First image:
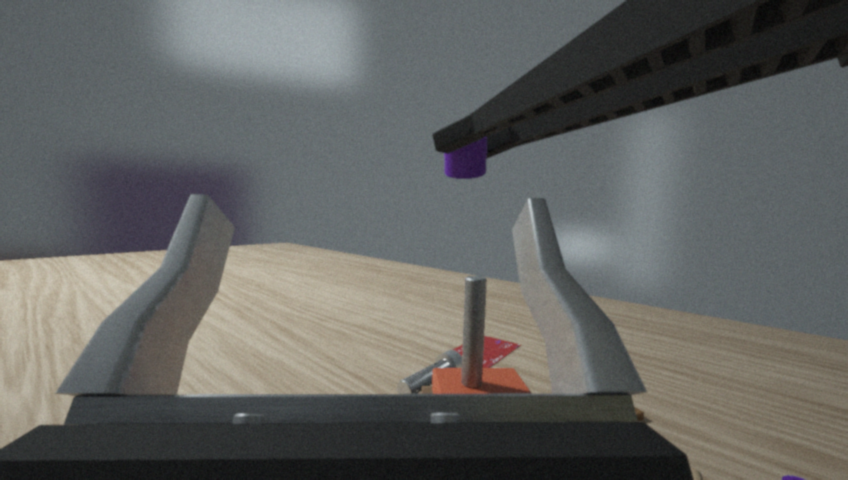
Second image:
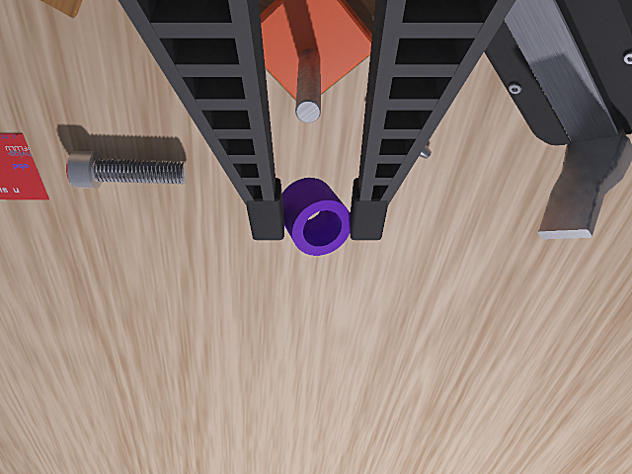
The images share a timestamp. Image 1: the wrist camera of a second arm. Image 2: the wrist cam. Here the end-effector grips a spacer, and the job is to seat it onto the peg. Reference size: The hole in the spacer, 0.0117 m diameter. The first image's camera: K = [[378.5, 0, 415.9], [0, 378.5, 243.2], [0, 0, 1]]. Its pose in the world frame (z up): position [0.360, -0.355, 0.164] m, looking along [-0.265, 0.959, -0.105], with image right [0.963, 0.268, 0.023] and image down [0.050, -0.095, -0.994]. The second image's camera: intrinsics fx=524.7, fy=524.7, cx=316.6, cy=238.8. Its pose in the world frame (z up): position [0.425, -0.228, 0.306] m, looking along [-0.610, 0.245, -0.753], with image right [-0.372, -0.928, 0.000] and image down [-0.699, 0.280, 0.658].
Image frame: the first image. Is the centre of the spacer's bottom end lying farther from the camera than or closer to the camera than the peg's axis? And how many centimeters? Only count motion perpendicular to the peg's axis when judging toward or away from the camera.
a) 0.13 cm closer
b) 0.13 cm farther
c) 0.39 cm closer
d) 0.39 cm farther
d
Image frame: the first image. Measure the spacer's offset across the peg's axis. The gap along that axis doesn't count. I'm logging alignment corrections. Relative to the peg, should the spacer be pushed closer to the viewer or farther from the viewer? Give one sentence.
It should be pushed closer to the viewer.
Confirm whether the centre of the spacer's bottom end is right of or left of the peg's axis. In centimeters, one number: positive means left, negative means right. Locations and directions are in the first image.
0.63
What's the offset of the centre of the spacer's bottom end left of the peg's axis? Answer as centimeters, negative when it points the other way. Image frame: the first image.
0.63
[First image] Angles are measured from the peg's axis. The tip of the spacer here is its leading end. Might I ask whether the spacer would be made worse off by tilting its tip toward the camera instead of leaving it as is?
No
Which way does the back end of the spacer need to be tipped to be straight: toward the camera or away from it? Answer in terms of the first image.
The back end needs to be tipped away from the camera.
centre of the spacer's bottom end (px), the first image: (465, 173)
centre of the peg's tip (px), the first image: (475, 277)
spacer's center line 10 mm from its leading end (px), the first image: (465, 150)
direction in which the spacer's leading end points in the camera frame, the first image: [0.06, 0.89, 0.45]
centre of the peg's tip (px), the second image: (308, 112)
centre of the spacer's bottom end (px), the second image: (305, 203)
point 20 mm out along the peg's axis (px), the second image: (307, 140)
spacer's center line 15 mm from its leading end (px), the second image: (321, 227)
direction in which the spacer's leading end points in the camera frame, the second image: [-0.32, -0.50, 0.80]
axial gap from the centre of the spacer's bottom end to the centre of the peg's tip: 4.51 cm
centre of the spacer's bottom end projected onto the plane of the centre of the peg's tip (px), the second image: (307, 130)
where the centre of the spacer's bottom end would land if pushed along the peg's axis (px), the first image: (461, 275)
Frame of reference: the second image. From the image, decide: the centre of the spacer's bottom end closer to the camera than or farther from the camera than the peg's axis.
farther
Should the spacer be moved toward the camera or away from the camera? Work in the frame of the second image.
toward the camera
